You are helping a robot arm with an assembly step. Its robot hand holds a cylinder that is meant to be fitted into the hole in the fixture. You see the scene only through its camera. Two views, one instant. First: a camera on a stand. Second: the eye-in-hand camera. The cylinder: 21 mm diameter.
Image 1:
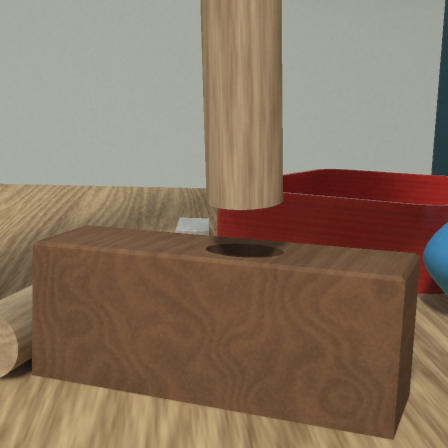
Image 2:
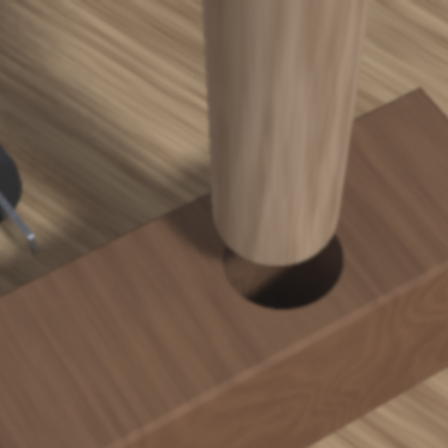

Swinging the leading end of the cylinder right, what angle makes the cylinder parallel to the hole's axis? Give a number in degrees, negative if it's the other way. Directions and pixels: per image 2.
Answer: 2
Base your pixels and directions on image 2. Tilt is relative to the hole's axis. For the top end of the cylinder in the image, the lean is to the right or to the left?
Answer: right
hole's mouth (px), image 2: [283, 258]
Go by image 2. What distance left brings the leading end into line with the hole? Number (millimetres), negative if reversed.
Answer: -1.1
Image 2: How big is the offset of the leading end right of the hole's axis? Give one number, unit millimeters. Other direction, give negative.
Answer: -1.1
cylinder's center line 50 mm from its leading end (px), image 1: [240, 19]
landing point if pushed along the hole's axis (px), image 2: [277, 257]
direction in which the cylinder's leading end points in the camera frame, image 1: [0.08, 0.96, 0.26]
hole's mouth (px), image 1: [244, 250]
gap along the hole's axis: 14.1 mm
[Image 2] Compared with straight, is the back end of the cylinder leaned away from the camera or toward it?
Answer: Toward the camera
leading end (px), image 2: [275, 209]
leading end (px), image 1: [244, 200]
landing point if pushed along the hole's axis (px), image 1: [242, 249]
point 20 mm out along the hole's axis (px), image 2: [281, 187]
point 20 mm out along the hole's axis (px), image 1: [247, 180]
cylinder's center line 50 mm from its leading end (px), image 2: [285, 8]
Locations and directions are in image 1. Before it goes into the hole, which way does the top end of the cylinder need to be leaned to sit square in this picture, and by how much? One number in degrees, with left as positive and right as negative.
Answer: -4°
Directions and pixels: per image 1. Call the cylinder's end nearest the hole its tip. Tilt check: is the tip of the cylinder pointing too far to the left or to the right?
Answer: right
